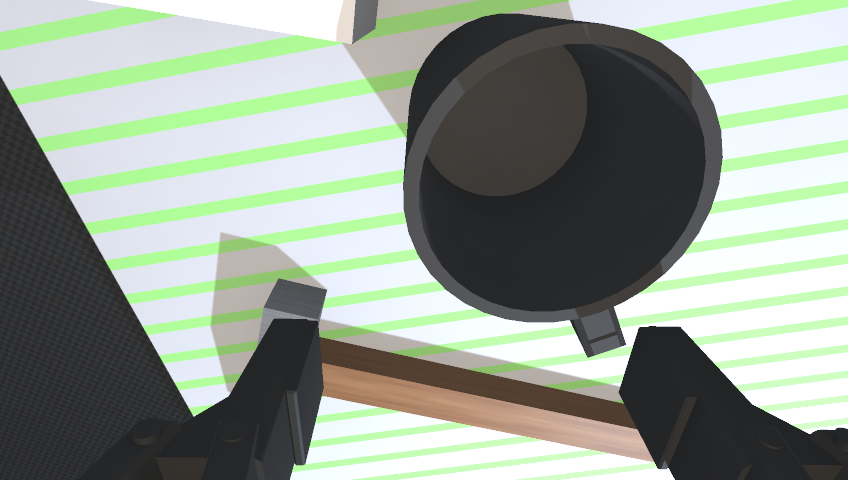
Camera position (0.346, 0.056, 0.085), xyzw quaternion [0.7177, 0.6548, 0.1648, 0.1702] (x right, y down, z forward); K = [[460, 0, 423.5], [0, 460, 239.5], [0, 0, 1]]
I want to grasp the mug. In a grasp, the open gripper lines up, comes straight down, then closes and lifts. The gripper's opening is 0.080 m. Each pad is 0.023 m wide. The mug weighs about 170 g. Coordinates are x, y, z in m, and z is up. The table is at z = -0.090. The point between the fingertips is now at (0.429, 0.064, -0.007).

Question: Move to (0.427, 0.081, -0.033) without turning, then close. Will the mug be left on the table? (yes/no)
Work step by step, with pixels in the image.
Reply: Open fingertips: (392, 284) and (651, 290)
Their height above the table: 0.057 m
Way in: clear.
The fingers overlap it by 0.025 m from their tips.
Width at the pads: 0.040 m
Once gripped, the pads press on it head-on.
Weight: about 170 g
Center of mass: (525, 158), 0.031 m horizontally from the middle of where it's gripped
The pads can hold that.
Answer: no

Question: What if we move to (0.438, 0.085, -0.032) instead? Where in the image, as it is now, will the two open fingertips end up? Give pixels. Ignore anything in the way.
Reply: (410, 313) and (661, 319)

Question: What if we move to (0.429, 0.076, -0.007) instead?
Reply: (370, 350) and (676, 356)

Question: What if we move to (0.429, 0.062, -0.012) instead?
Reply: (318, 341) and (612, 346)

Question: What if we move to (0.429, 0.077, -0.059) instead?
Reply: (385, 252) and (606, 258)
